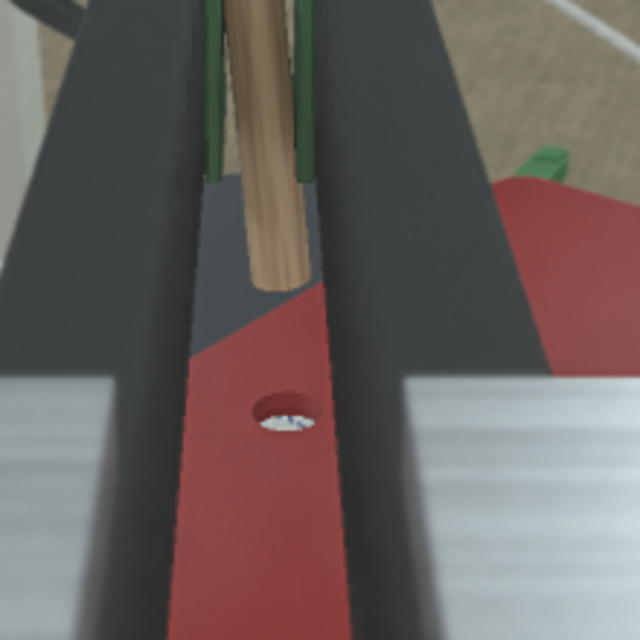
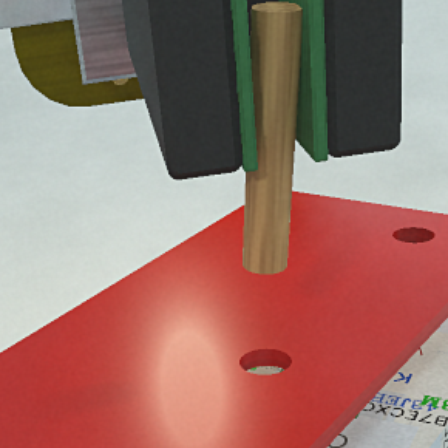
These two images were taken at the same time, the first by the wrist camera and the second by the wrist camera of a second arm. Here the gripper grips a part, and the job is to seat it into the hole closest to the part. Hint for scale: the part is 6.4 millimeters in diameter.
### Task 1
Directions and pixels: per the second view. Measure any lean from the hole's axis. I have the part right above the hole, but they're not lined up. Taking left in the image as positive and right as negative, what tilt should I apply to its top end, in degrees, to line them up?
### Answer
4°
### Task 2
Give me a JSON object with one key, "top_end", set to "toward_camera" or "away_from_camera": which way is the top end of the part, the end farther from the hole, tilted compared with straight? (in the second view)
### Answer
{"top_end": "toward_camera"}
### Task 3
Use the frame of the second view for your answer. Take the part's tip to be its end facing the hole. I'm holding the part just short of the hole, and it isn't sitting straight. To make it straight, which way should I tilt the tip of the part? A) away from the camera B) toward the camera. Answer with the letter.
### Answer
B
